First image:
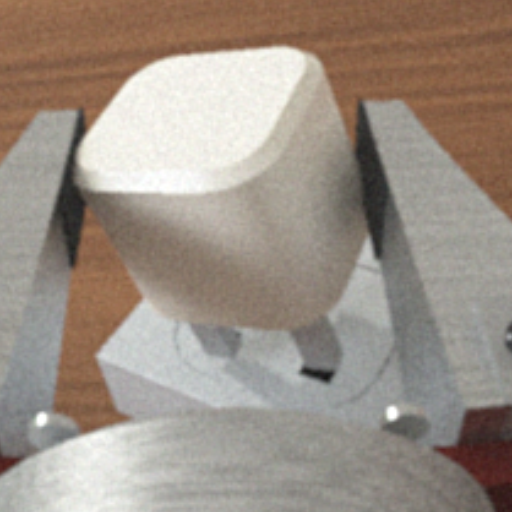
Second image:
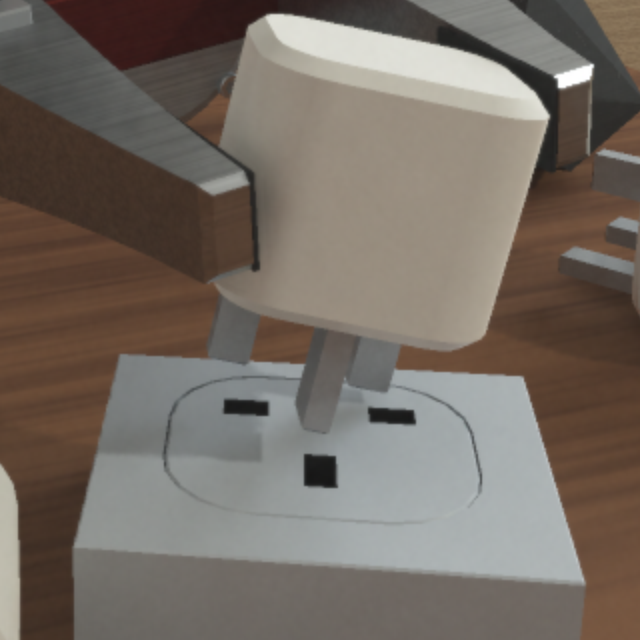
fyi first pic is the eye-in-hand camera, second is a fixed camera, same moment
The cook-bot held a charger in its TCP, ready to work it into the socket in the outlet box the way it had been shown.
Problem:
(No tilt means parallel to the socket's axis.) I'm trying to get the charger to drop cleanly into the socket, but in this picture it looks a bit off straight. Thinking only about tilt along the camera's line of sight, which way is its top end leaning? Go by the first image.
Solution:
Away from the camera
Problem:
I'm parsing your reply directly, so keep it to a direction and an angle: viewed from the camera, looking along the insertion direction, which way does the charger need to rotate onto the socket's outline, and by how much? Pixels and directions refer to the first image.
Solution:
clockwise 7°
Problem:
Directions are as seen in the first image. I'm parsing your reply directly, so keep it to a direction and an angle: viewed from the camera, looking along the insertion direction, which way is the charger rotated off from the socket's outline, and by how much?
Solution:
counterclockwise 7°
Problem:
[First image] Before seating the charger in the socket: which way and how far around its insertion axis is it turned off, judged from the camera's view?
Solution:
counterclockwise 7°
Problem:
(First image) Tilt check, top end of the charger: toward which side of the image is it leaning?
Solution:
Left
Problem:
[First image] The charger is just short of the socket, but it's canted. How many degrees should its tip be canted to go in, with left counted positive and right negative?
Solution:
+13°
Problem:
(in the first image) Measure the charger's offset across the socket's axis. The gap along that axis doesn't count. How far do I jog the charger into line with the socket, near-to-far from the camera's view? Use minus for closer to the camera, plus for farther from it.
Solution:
+4.4 mm
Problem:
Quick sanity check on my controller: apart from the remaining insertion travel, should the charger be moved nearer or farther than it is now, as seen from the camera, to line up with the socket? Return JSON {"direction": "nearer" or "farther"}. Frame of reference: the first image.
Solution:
{"direction": "farther"}
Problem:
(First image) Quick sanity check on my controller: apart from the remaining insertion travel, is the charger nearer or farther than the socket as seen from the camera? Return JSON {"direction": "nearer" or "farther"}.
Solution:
{"direction": "nearer"}
